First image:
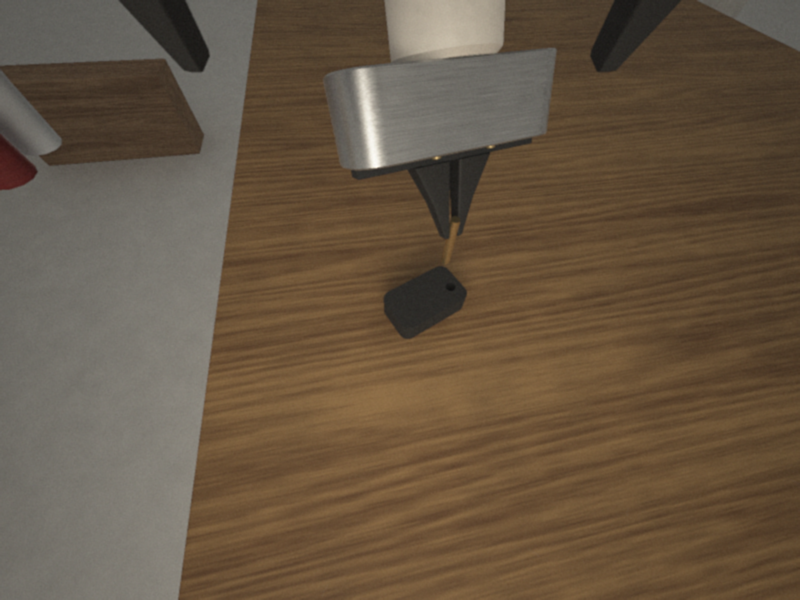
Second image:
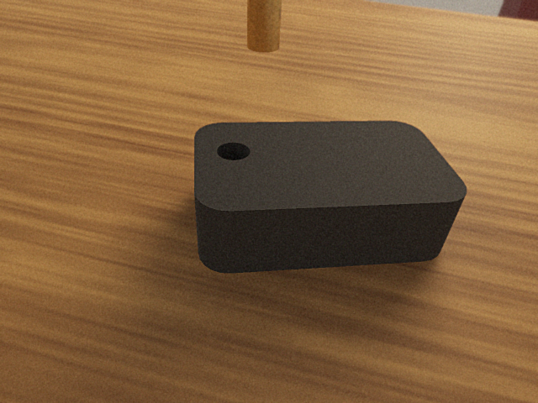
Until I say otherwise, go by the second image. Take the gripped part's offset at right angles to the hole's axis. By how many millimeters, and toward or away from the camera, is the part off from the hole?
7 mm toward the camera.

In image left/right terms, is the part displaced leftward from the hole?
No

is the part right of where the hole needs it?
yes

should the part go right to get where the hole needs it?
no
